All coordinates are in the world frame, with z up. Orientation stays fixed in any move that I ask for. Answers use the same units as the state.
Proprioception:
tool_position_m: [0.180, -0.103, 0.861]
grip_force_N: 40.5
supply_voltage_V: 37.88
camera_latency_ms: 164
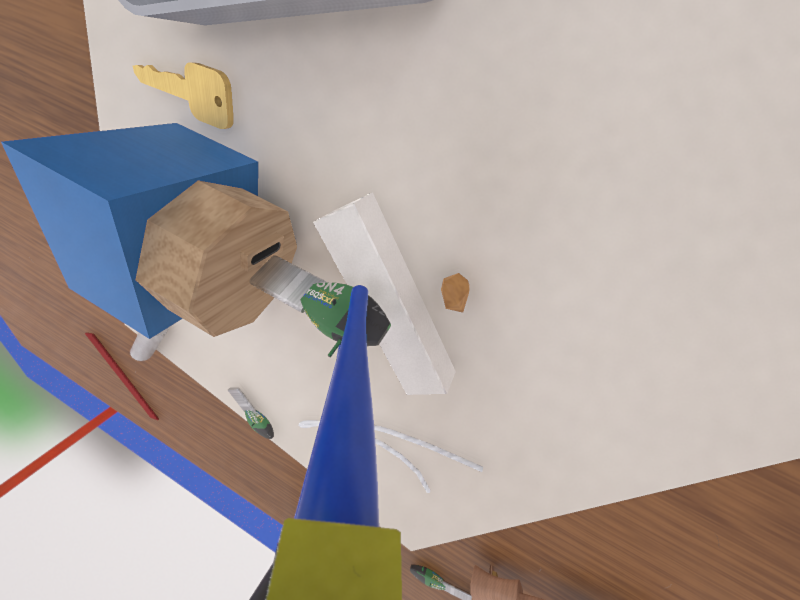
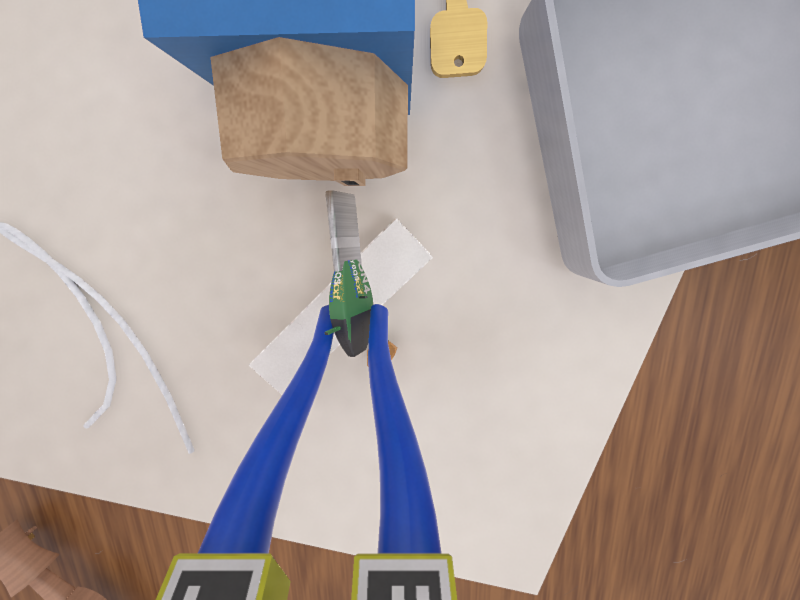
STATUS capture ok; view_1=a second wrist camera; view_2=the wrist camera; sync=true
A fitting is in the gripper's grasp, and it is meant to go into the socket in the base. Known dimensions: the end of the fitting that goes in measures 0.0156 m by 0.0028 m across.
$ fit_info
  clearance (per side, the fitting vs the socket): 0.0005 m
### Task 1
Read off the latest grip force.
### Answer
40.5 N
